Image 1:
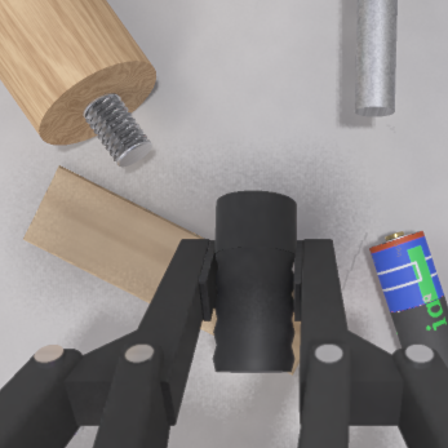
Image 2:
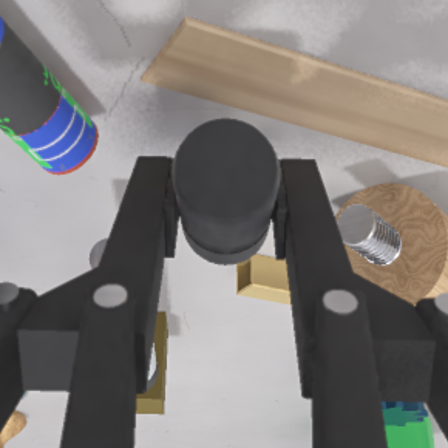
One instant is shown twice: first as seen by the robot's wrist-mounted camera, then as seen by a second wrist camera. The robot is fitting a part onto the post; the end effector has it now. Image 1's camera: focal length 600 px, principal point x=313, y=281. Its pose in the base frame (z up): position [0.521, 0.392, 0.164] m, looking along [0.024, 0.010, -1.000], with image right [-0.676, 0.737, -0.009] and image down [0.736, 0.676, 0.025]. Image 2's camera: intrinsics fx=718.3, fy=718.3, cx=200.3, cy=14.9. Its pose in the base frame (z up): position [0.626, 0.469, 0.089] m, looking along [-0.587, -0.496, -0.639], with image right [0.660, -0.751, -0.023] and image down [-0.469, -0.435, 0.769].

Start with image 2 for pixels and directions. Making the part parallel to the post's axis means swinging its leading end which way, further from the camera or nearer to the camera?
Nearer

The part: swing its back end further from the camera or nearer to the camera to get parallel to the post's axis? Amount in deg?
Further, 11°
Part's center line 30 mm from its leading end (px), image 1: x=254, y=332
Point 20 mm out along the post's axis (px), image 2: x=99, y=220

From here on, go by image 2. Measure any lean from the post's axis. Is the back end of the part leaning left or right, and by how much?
Left, 3°

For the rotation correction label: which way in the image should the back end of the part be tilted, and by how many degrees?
Right, 3°

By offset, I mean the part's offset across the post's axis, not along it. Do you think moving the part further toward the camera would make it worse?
Yes
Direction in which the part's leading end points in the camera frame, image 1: [0.00, -0.98, 0.17]
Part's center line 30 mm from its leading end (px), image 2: x=225, y=180

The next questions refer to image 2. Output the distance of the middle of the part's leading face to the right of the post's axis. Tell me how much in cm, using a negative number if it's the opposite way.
2.64
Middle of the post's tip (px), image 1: x=374, y=111
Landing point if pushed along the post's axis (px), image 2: x=223, y=258
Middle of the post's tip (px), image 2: x=108, y=256
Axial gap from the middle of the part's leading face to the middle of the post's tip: 2.13 cm
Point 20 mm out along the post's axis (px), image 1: x=372, y=199
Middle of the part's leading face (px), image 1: x=256, y=202
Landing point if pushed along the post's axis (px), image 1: x=258, y=110
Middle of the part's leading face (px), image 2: x=225, y=219
